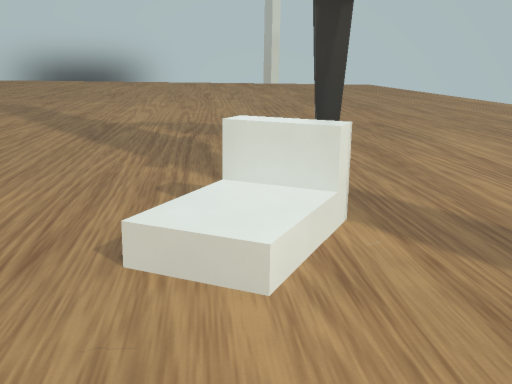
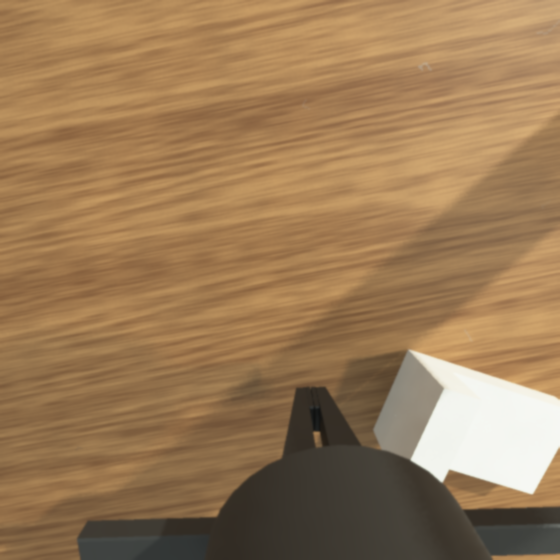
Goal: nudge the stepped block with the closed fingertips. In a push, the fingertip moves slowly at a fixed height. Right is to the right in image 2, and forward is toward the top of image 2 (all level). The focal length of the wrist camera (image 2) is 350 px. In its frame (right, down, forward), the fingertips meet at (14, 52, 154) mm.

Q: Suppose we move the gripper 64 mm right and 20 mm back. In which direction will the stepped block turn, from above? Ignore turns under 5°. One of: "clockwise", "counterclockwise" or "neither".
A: neither
